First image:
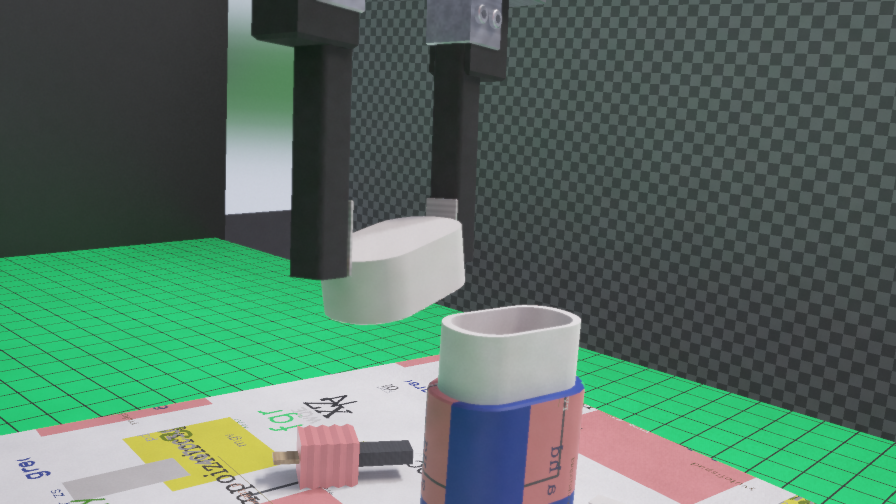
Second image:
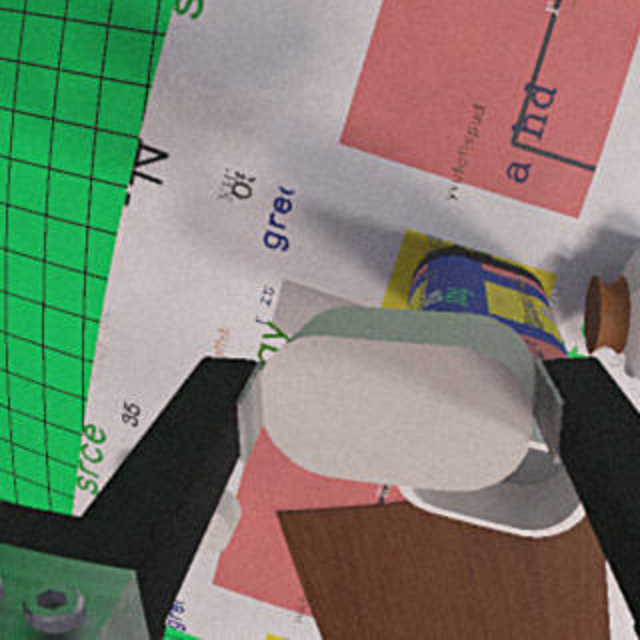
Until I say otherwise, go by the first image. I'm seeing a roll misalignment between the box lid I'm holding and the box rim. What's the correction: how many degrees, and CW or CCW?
19° CW
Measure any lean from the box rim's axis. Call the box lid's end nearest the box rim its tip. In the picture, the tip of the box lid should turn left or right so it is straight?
left
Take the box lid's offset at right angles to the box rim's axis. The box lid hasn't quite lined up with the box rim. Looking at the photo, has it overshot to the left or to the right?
It has overshot to the left.
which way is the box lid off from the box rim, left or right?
left
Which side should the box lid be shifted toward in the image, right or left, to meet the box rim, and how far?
Right, 32 mm
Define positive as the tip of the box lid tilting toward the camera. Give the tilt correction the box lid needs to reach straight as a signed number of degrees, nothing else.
5
